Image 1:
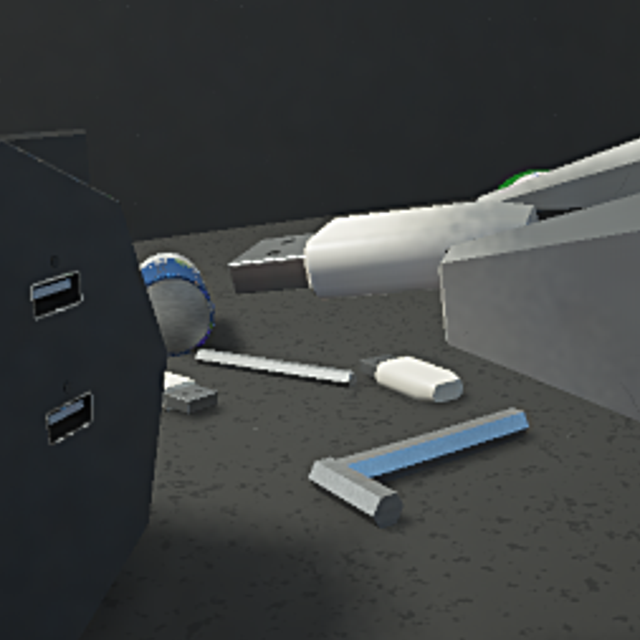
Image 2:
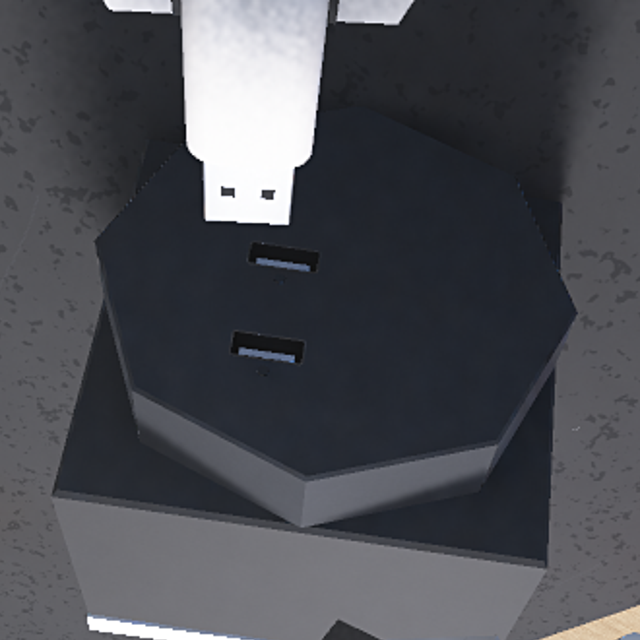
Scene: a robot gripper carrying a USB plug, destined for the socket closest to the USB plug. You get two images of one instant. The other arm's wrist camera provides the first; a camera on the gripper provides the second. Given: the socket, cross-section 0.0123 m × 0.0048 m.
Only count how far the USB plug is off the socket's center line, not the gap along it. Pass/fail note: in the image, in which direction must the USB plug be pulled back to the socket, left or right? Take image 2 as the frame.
Right

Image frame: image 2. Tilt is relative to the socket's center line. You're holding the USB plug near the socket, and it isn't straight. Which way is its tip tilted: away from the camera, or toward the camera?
away

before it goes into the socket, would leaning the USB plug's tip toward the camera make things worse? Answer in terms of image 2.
no

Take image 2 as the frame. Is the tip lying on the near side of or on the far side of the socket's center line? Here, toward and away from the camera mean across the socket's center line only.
near side

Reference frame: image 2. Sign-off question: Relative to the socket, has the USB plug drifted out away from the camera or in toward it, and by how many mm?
In toward the camera, 3.7 mm

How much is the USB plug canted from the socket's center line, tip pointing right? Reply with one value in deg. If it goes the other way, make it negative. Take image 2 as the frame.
-1

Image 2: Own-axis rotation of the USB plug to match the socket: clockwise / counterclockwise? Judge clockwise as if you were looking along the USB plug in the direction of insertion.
clockwise
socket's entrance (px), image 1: [57, 294]
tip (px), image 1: [248, 266]
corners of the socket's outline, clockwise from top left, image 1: [32, 286], [77, 272], [80, 301], [35, 317]
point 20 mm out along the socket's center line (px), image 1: [167, 297]
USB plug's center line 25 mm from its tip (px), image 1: [417, 248]
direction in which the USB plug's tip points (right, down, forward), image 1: [-0.85, 0.07, 0.53]
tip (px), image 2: [247, 209]
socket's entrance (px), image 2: [267, 347]
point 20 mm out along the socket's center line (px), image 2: [271, 257]
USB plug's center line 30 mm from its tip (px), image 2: [254, 13]
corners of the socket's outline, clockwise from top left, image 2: [234, 331], [304, 341], [301, 364], [230, 353]
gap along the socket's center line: 32.0 mm
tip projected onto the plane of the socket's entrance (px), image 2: [245, 364]
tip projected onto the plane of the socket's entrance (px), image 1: [66, 264]
